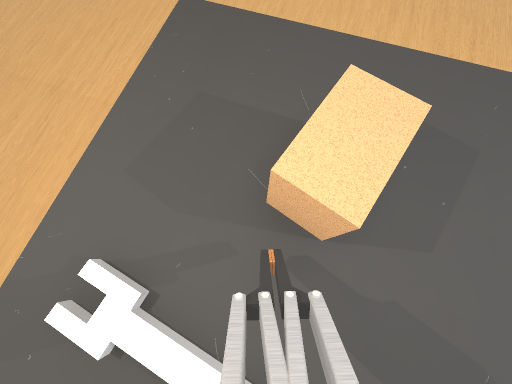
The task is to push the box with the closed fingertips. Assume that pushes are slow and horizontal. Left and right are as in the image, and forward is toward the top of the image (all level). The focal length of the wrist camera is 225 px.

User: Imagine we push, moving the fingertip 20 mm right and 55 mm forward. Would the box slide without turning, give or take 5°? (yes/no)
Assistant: no

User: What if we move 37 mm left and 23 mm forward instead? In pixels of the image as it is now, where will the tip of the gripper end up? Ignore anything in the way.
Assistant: [226, 226]
